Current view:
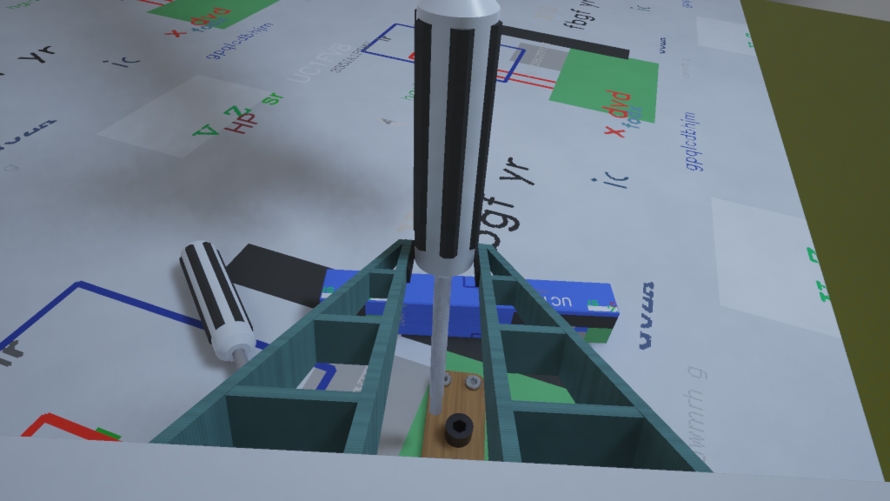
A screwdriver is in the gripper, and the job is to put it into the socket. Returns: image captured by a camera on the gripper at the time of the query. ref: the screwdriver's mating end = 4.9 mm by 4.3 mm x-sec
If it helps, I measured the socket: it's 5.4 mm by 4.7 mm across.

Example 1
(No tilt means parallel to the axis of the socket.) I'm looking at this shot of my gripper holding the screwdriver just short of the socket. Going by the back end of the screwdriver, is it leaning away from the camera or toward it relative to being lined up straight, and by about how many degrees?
Away from the camera, 2°
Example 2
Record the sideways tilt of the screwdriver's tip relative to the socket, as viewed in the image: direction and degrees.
Right, 2°
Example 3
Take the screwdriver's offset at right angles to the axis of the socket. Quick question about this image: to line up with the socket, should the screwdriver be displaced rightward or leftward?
It should be displaced rightward.
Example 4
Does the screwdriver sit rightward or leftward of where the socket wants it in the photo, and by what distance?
Leftward, 9.5 mm
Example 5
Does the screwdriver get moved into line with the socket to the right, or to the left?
right
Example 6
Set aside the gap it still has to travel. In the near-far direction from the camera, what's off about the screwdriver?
It's too near the camera.
